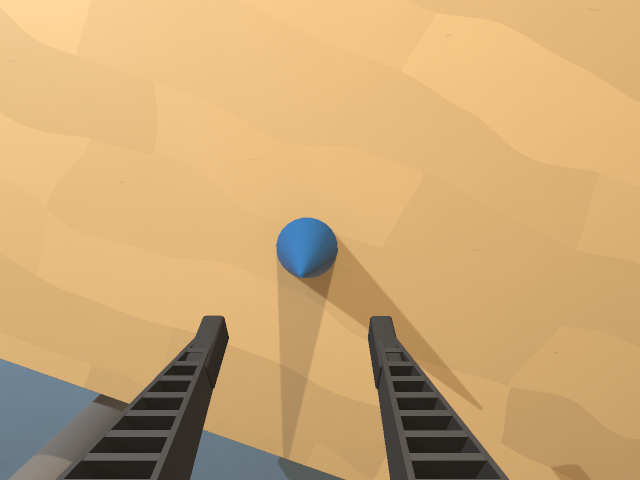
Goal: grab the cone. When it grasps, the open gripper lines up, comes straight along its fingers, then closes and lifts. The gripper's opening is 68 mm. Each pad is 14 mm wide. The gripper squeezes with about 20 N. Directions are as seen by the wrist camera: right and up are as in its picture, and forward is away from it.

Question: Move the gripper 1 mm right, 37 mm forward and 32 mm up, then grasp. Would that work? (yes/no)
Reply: yes

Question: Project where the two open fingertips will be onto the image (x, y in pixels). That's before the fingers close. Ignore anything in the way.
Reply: [246, 256] and [360, 257]
